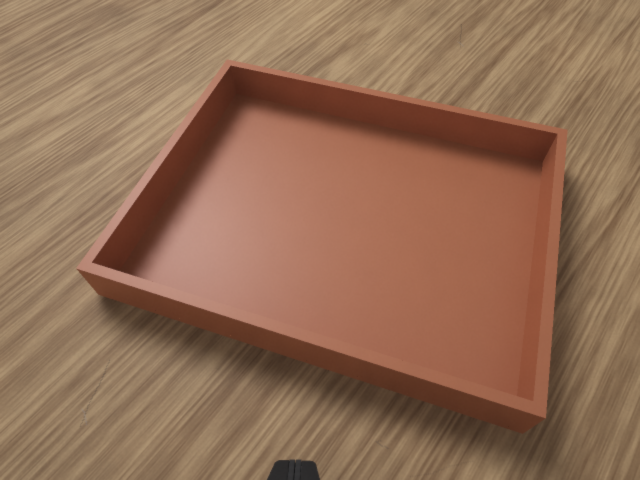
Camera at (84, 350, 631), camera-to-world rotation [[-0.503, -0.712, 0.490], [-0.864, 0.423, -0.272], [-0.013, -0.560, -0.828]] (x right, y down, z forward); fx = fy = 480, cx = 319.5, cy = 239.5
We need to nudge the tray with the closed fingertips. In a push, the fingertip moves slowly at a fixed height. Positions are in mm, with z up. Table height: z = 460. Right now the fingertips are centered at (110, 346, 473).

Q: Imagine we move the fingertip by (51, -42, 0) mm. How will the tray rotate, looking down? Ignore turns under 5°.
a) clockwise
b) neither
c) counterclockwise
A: b

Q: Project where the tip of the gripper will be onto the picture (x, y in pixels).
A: (329, 277)

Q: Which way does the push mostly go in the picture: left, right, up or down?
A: up

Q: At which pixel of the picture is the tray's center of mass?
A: (344, 215)
